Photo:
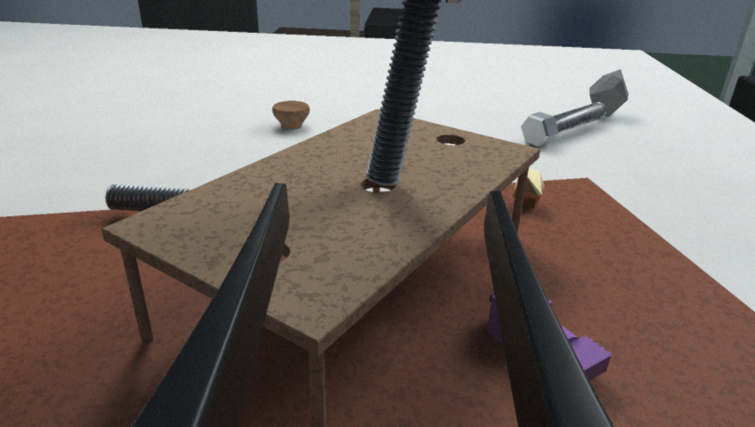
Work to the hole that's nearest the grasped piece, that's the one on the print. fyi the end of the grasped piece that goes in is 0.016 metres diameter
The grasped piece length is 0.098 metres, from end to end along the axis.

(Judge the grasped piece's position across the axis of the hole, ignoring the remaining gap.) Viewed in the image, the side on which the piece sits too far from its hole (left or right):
Right
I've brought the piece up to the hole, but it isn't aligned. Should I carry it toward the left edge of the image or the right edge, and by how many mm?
The left edge, 1.7 mm
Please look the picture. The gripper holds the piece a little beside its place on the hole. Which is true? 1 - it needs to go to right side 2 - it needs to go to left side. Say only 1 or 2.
2
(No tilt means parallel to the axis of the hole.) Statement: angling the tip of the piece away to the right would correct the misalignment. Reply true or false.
true
